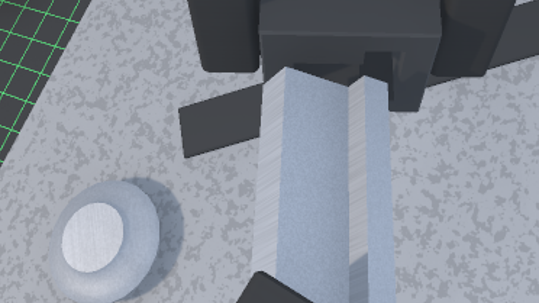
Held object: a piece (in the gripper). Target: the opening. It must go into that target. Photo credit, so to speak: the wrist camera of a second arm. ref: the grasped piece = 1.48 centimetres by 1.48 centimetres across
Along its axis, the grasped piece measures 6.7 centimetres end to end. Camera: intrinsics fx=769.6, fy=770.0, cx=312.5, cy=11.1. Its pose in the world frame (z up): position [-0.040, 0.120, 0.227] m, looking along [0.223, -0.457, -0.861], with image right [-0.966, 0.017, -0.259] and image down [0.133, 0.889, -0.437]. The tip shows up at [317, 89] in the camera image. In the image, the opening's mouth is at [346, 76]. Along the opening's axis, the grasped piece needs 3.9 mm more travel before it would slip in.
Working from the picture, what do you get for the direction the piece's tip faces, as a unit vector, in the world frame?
[0.00, -0.99, -0.13]

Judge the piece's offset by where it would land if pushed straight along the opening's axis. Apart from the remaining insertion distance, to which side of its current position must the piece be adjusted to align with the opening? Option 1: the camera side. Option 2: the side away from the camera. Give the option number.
2

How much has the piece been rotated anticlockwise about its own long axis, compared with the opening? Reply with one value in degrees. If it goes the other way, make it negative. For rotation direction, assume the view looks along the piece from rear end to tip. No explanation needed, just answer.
-31

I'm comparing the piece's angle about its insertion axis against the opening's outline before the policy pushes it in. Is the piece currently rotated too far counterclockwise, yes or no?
No.

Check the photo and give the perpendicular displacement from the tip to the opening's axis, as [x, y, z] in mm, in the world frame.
[-3.4, 0.4, -4.3]

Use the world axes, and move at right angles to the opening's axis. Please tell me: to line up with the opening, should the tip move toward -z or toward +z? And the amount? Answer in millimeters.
-z, 4.3 mm

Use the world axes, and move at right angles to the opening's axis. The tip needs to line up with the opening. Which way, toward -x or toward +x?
-x

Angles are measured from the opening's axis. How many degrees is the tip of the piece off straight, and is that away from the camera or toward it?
2°, away from the camera

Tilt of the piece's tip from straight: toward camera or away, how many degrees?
Away, 2°

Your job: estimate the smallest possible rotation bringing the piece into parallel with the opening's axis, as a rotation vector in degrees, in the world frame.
[-2, 0, 0]
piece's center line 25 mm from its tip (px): [314, 259]
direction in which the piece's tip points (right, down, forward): [0.02, -0.82, 0.57]
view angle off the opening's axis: 63 deg
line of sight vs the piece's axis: 61 deg
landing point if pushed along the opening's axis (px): [317, 66]
